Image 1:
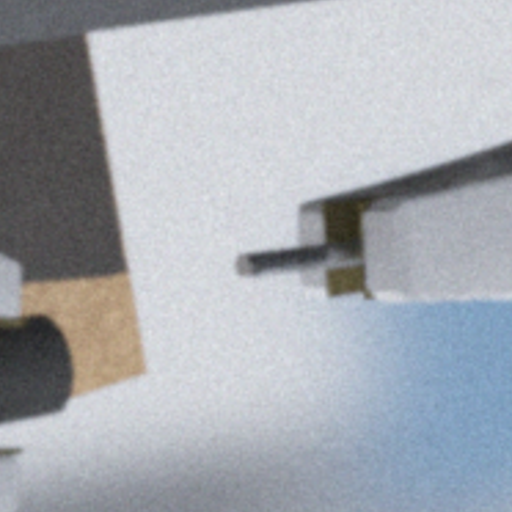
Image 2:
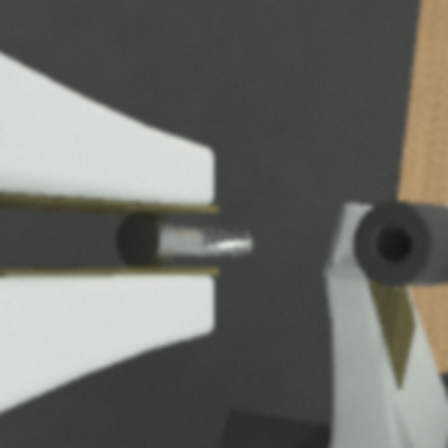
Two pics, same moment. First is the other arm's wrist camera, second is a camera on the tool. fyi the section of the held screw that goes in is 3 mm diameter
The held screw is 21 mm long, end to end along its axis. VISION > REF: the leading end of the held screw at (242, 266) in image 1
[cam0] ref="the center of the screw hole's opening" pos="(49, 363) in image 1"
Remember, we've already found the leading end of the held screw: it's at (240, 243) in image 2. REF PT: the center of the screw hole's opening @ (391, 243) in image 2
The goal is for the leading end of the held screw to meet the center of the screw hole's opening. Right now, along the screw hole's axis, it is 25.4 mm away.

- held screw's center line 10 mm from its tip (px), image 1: (312, 257)
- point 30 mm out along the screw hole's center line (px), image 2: (276, 239)
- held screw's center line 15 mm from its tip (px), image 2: (171, 241)
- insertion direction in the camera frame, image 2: [0.57, 0.00, 0.82]
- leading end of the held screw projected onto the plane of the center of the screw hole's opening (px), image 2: (340, 245)
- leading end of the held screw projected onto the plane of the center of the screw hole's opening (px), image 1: (44, 297)

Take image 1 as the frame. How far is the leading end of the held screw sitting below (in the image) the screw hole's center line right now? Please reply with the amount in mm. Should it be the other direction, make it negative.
-6.8

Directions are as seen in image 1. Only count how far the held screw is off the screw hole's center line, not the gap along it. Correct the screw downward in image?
Yes

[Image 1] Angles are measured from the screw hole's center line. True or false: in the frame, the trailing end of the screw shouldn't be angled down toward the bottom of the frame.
True

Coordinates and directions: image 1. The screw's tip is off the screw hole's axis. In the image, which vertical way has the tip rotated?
Up

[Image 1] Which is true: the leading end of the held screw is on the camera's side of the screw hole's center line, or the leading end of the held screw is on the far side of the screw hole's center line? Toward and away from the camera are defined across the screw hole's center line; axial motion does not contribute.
camera's side

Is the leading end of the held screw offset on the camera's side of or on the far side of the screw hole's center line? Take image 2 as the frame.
far side

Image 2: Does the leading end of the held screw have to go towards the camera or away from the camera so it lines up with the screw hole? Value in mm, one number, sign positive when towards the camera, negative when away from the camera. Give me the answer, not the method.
6.9
